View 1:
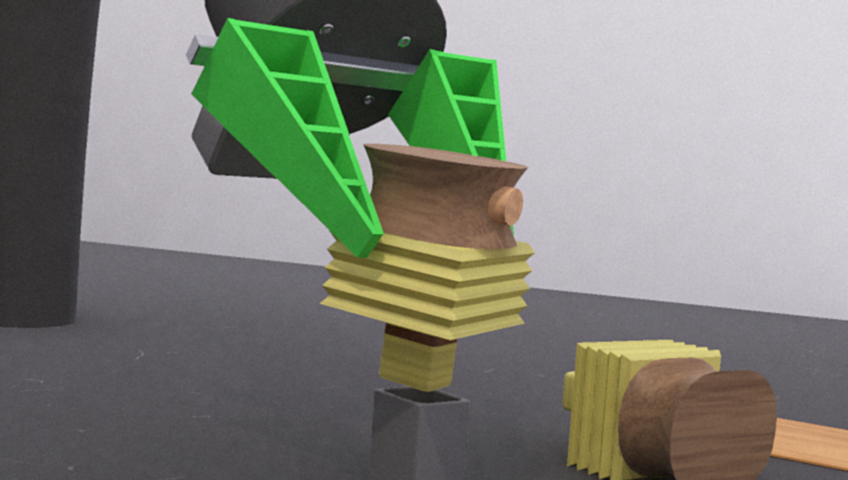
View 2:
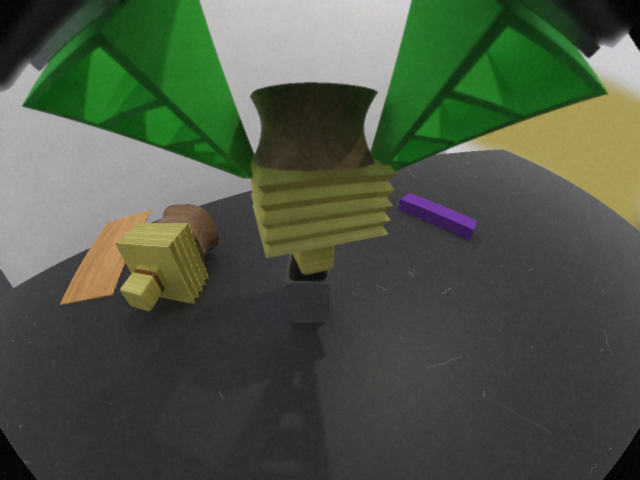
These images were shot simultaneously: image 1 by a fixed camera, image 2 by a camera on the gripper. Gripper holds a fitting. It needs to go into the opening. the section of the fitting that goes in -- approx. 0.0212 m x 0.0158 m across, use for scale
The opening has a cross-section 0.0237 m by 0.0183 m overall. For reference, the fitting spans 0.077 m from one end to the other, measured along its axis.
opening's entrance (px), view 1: (421, 394)
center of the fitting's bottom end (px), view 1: (414, 381)
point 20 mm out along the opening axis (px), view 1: (426, 336)
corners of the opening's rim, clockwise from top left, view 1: (379, 389), (422, 386), (464, 399), (421, 403)
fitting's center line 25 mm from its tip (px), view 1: (424, 309)
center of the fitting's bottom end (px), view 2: (311, 260)
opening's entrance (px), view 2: (308, 264)
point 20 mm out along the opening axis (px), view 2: (307, 231)
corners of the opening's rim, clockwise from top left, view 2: (293, 249), (325, 249), (326, 280), (288, 280)
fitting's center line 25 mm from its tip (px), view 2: (310, 214)
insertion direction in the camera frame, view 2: [0.00, 0.81, 0.59]
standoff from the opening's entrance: 4 mm
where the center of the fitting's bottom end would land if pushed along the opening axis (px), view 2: (312, 266)
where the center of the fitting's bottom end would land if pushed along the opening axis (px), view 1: (413, 393)

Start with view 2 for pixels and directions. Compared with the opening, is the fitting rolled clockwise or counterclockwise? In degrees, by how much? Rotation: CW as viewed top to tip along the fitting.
20° counterclockwise

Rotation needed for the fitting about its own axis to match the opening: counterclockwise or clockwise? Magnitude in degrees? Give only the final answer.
20° clockwise

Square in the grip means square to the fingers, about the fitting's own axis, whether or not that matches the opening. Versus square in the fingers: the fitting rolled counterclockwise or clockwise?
counterclockwise

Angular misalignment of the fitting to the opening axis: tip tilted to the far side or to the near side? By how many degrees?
6° to the near side

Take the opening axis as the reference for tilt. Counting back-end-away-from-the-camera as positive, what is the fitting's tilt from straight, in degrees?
6 degrees

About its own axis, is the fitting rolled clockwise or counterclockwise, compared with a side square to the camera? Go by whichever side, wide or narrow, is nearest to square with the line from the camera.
counterclockwise

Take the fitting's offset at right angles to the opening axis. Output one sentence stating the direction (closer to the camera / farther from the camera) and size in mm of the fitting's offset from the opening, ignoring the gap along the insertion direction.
The fitting is 2 mm closer to the camera.

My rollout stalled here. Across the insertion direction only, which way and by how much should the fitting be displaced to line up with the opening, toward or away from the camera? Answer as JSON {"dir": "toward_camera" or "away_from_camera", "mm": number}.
{"dir": "away_from_camera", "mm": 2}

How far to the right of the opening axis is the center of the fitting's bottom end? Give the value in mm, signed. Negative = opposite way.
2

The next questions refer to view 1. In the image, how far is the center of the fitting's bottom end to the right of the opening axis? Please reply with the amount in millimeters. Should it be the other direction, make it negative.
-3
